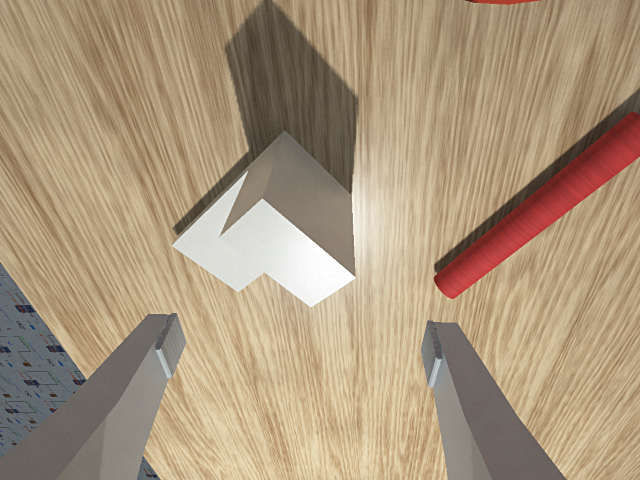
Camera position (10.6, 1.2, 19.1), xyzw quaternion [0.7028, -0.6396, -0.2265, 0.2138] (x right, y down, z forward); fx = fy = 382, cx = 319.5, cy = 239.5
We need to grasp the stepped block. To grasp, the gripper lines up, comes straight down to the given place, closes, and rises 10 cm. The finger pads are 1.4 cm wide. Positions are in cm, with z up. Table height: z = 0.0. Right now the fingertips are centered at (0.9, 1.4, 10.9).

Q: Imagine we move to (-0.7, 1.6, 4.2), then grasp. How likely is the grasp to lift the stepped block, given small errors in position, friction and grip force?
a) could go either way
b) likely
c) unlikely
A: b
